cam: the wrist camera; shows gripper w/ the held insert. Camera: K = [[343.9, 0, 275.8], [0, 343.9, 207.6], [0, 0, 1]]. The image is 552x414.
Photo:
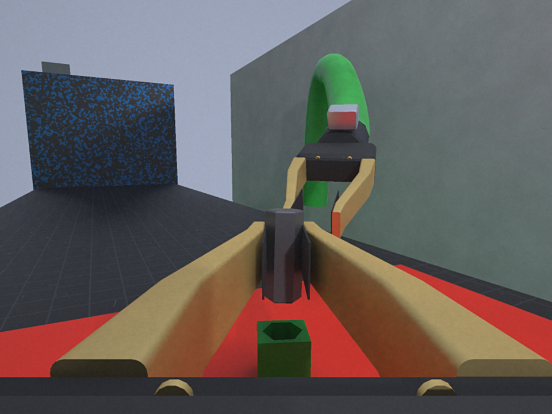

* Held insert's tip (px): (282, 297)
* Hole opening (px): (282, 330)
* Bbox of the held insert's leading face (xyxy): [266, 292, 298, 303]
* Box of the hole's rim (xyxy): [263, 322, 301, 340]
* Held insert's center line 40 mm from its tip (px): (284, 216)
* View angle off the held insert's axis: 70°
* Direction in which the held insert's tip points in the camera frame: [-0.02, 1.00, 0.10]
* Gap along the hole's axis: 16.2 mm
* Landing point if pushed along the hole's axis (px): (282, 329)
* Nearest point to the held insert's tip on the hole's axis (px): (282, 299)
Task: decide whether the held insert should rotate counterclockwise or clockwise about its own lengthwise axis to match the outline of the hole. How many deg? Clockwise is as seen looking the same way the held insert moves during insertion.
Counterclockwise, 4°
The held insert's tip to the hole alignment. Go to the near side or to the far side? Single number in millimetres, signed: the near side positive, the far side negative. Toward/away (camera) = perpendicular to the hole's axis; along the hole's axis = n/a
1.4
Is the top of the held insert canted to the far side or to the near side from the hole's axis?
Far side
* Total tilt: 3°
